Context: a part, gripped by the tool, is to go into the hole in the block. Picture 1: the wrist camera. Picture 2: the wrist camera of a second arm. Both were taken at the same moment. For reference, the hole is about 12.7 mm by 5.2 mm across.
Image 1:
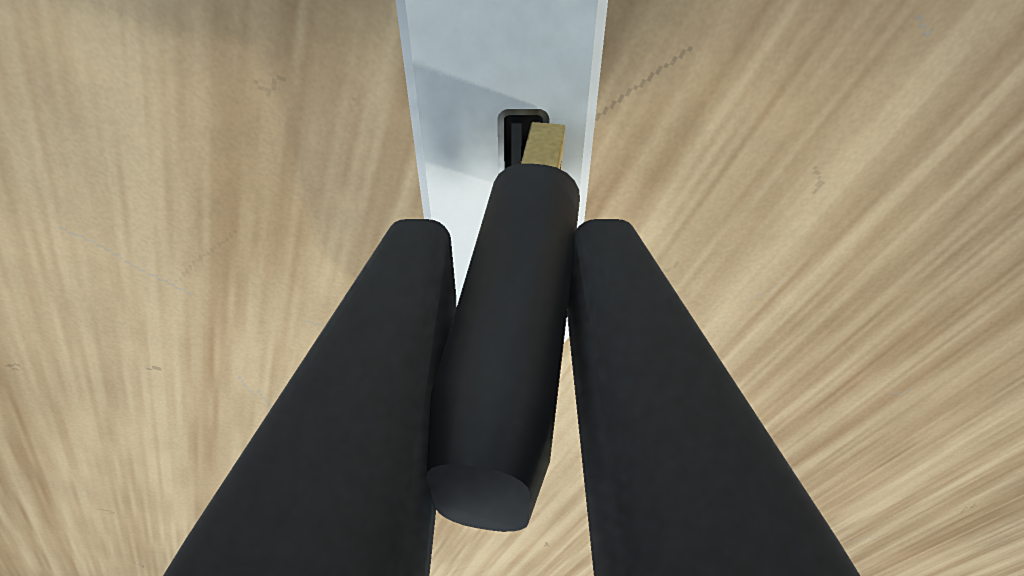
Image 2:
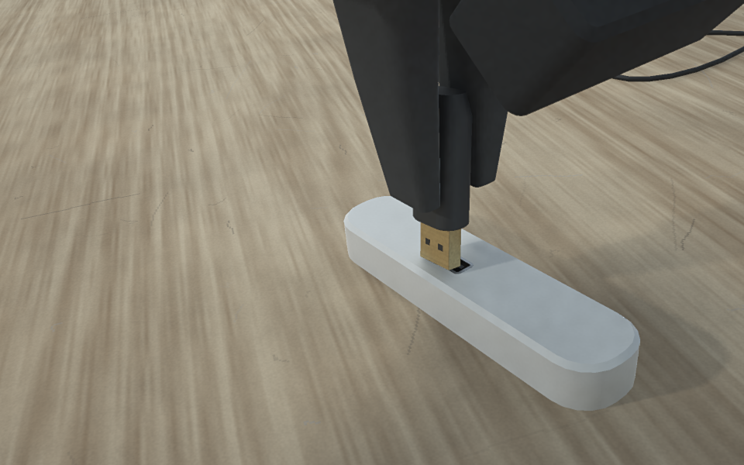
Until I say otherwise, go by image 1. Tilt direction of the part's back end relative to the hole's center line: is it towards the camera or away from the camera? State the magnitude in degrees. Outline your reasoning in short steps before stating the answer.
Tip at [546, 161]
30 mm back along its center line: [512, 333]
If it were straight, that would be at [561, 316]
The difference has a component of 17.0 px away from the camera
At about 7.06 px/mm, that's 17.0 / 7.06 = 2.4 mm
Its back end leans asin(2.4 / 30) = 5° that way, so its tip points towards the camera
Final answer: 5° away
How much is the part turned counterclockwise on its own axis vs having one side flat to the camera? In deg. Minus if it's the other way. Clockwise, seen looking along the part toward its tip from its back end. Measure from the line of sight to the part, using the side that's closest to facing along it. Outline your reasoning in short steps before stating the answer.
Across its tip, its midline runs from [530, 160] to [563, 162]
Square to the camera, that would run from [530, 158] to [562, 164]
So it's rolled about 7° counterclockwise
Final answer: +7
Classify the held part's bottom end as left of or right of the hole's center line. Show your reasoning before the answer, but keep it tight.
Tip at [546, 161], hole at [522, 158]
Gap along the axis ≈ 1.0 mm
Pushed straight in, it lands at [546, 158]
Its miss has a component of 23.6 px right
Scale that way ≈ 7.22 px/mm
Offset = 23.6 / 7.22 = 3.3 mm
Final answer: right
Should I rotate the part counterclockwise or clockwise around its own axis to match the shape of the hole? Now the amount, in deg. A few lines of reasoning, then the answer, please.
Across its tip, its midline runs from [530, 160] to [563, 162]
Matched to the hole, that would run from [530, 160] to [563, 162]
So it's rolled about 0°
Final answer: 0°
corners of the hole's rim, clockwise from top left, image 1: [503, 115], [543, 115], [539, 197], [504, 197]
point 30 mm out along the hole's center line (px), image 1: [527, 310]
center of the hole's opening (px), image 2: [448, 259]
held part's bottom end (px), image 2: [439, 261]
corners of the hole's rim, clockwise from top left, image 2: [426, 254], [440, 247], [471, 265], [457, 272]
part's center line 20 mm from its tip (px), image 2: [440, 192]
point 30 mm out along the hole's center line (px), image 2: [444, 163]
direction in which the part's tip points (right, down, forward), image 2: [0.02, 0.93, 0.38]
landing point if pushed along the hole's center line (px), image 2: [440, 264]
